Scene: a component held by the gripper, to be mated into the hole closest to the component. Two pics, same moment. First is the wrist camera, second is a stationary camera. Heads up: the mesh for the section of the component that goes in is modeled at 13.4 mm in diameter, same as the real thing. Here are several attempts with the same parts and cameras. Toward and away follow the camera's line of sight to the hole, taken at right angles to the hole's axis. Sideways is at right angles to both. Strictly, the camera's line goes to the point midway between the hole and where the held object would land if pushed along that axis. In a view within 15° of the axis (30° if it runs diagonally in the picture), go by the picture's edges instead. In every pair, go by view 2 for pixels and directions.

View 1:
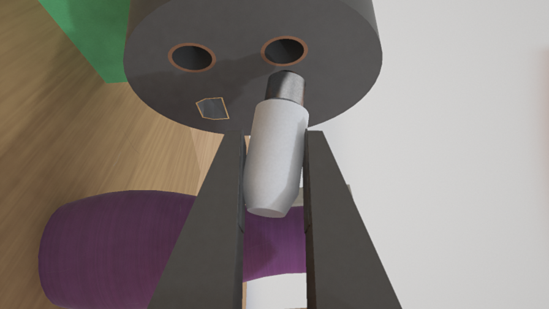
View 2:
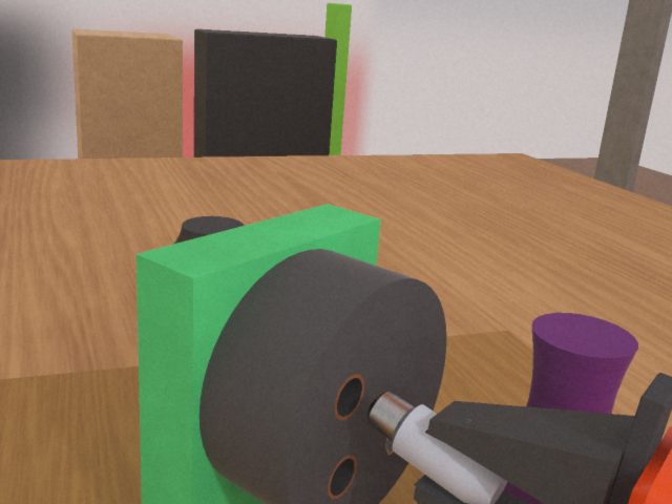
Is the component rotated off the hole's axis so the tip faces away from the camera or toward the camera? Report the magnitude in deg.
Toward, 7°

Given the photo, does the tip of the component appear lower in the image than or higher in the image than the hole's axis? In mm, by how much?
Higher, 1 mm

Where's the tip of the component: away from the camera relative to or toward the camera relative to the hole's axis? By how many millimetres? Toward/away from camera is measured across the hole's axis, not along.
Away, 1 mm

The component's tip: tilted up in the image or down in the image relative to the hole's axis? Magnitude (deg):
Up, 9°
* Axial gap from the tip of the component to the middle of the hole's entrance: 10 mm

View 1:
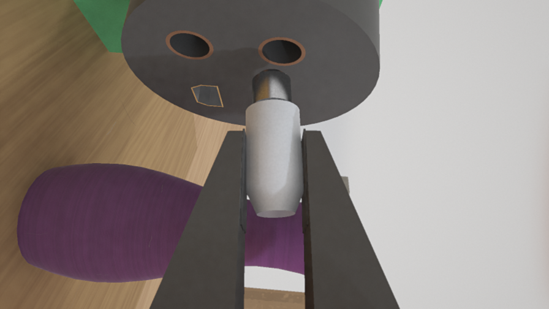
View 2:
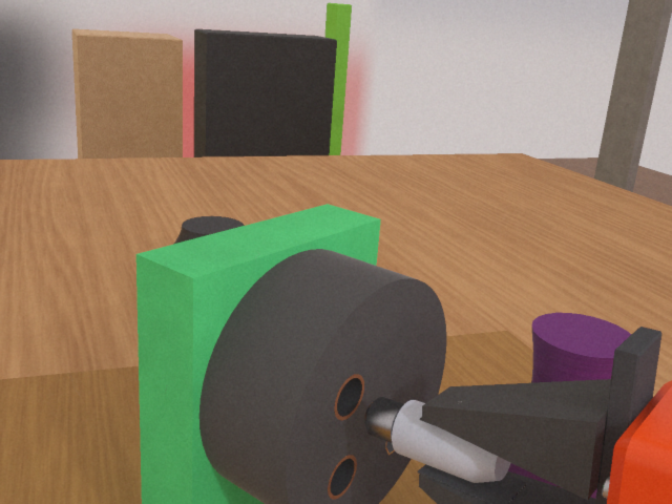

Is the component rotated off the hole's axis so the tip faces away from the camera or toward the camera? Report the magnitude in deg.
Away, 4°

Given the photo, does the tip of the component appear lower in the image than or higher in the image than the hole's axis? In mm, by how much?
Lower, 2 mm

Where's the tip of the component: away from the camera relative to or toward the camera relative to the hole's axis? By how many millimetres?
Away, 2 mm

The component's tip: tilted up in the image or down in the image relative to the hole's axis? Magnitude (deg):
Down, 5°
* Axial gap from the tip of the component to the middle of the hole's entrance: 10 mm

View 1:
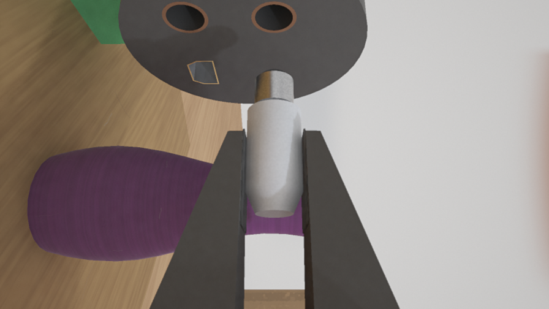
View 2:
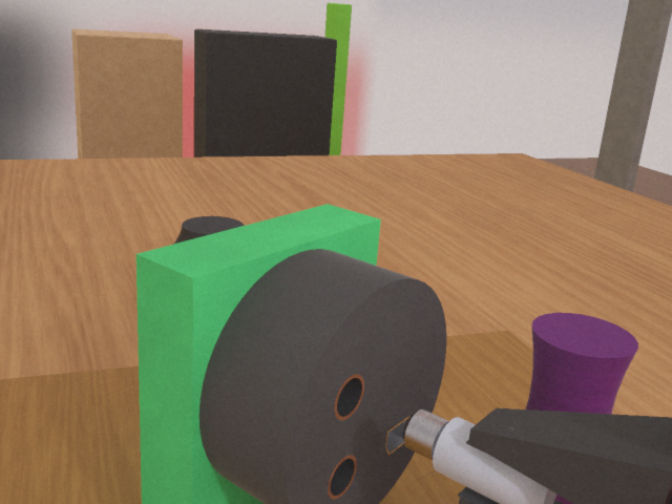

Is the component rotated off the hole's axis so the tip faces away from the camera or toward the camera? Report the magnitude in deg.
0°

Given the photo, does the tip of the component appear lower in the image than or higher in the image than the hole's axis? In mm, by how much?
0 mm

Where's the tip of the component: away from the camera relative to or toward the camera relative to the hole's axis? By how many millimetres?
0 mm

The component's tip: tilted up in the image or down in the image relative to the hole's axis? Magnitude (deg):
0°
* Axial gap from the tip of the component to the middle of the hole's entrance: 25 mm

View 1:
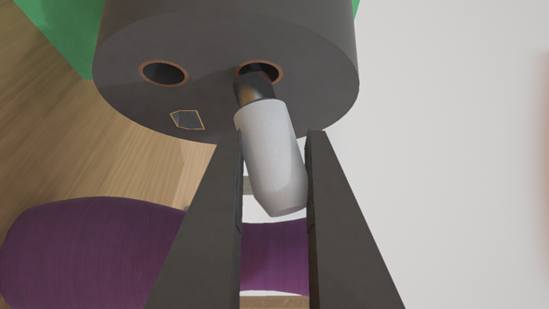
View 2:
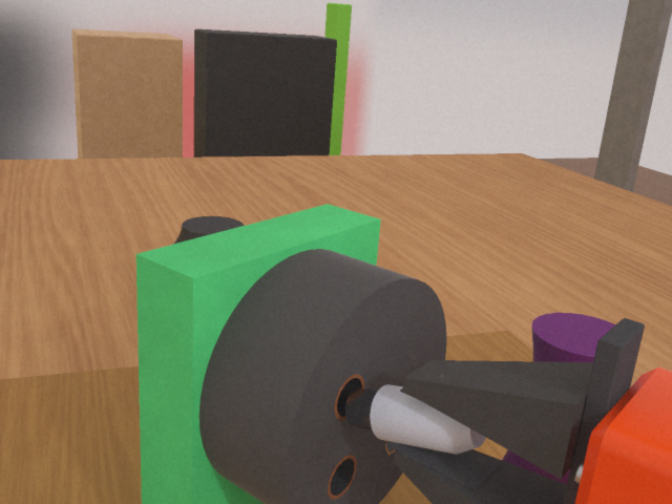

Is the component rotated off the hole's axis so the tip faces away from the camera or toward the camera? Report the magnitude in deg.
Away, 8°

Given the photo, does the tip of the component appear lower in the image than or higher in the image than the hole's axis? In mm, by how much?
Lower, 2 mm

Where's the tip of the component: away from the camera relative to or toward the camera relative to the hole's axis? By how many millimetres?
Away, 2 mm

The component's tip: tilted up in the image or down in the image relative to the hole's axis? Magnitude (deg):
Down, 13°
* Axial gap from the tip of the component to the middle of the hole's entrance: 1 mm

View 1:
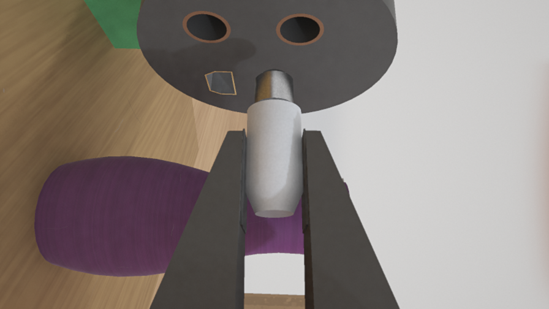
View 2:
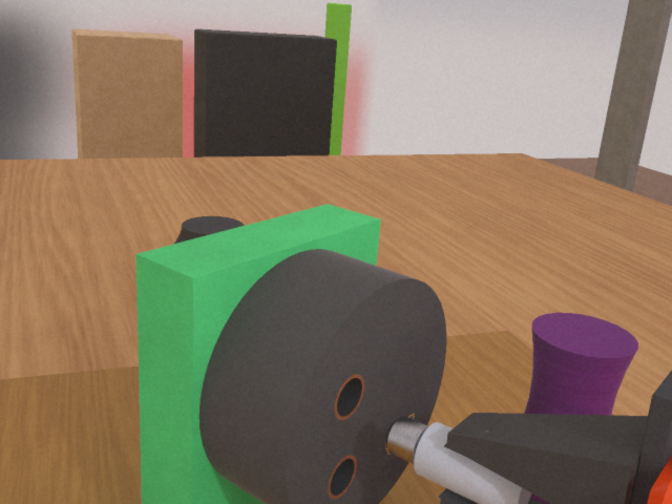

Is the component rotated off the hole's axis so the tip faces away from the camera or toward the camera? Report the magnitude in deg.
Away, 1°

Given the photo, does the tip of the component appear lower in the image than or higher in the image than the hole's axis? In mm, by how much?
Lower, 4 mm

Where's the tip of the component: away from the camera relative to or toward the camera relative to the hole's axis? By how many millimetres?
Away, 9 mm

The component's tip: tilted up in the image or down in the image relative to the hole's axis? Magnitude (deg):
Down, 2°
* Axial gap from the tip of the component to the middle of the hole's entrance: 16 mm

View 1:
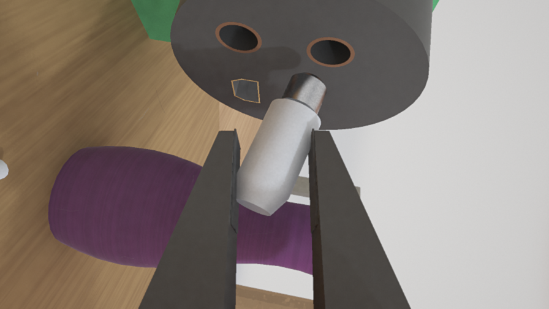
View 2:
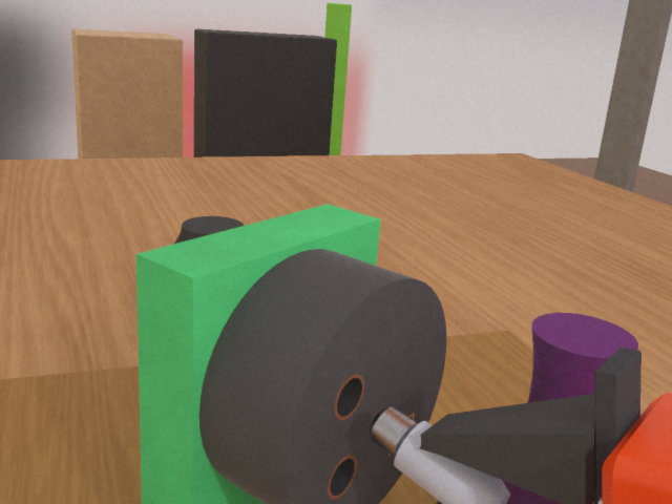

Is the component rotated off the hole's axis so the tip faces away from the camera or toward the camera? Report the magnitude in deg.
Toward, 8°

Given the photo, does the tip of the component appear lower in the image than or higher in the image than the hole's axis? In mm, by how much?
Lower, 3 mm

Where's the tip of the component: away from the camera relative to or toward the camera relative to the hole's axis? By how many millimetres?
Away, 5 mm

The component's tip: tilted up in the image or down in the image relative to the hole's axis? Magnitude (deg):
Up, 10°
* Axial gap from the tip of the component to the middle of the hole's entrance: 11 mm
